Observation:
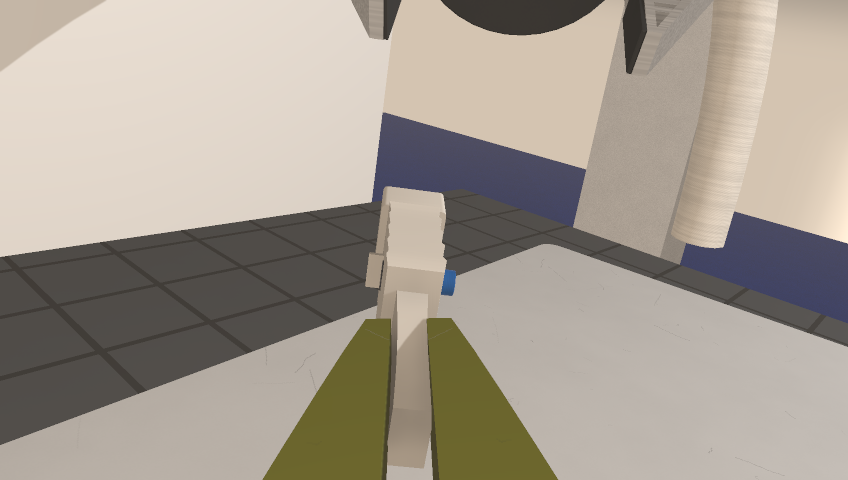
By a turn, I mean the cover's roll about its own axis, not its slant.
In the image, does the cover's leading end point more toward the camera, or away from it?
away

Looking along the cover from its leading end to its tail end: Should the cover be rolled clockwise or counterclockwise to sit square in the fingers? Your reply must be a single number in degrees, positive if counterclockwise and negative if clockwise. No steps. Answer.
-8
